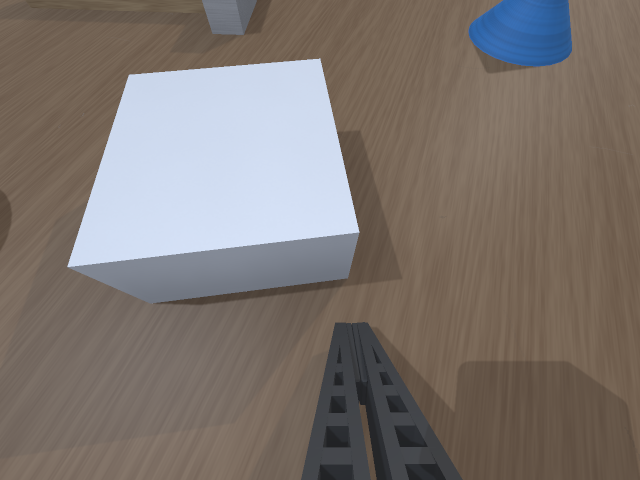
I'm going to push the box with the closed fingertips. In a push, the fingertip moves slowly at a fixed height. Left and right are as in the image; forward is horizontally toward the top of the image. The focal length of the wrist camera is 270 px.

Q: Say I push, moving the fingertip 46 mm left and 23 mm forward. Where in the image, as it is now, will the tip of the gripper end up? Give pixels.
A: [229, 271]

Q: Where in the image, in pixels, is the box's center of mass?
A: [238, 176]

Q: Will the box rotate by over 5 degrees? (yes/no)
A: yes

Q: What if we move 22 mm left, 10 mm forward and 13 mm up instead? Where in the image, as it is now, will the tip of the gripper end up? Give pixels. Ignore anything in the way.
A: [283, 293]
